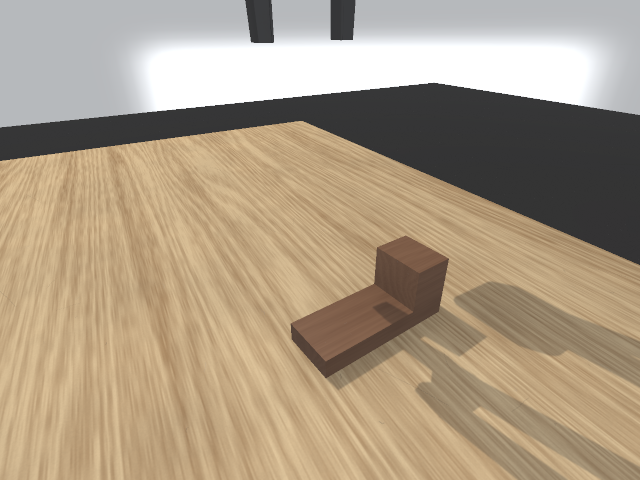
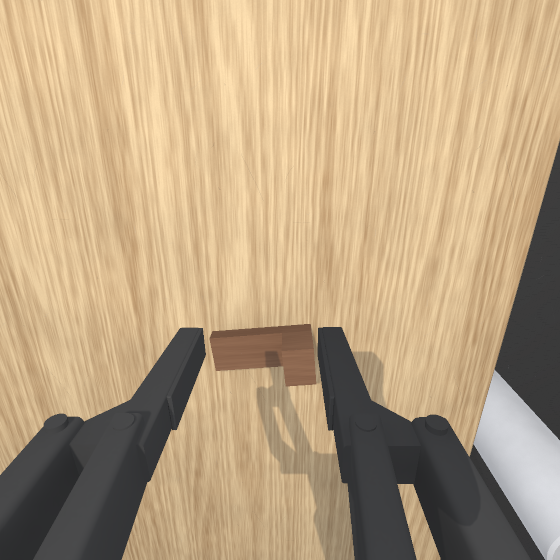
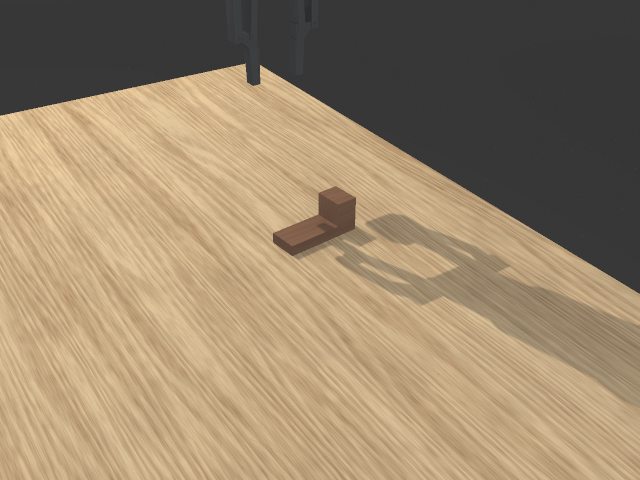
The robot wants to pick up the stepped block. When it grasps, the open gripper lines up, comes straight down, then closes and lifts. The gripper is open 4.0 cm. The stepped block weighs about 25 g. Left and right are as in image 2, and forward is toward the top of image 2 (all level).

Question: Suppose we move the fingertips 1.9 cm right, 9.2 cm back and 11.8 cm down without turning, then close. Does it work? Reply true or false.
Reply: true

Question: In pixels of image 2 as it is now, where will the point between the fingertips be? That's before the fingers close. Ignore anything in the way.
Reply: (299, 363)

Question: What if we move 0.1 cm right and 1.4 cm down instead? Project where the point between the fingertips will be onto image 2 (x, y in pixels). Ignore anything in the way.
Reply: (265, 322)

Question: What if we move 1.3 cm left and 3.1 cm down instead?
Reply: (237, 302)

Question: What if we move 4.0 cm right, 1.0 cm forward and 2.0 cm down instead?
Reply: (364, 293)

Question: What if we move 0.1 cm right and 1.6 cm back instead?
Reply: (265, 378)

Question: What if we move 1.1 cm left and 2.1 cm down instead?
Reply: (238, 313)

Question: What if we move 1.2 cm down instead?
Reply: (263, 324)

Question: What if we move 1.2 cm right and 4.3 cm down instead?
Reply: (293, 292)
